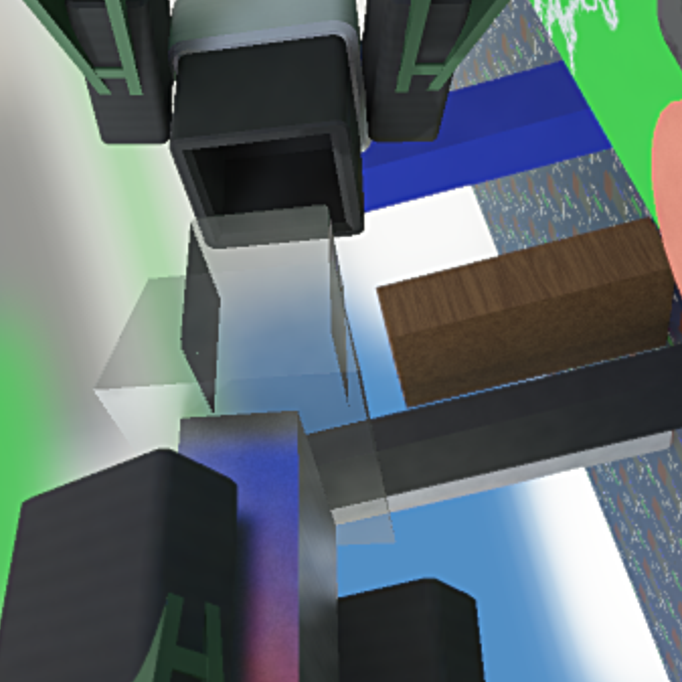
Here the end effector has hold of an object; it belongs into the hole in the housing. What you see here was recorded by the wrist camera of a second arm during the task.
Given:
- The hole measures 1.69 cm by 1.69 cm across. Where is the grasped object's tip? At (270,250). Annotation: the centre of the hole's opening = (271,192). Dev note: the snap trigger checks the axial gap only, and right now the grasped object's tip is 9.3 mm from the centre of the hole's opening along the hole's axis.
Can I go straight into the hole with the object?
Yes. It's lined up and straight, so guide it straight in.
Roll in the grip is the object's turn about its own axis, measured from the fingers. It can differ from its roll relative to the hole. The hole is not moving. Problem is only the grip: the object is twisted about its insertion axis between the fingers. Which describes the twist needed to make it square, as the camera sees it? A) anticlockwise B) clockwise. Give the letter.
A
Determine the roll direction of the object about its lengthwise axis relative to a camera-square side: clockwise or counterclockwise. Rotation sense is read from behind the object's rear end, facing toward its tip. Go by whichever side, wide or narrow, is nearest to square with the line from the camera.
counterclockwise
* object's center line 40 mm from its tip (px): (264,585)
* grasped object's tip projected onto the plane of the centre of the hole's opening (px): (271,192)
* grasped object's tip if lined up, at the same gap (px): (270,250)
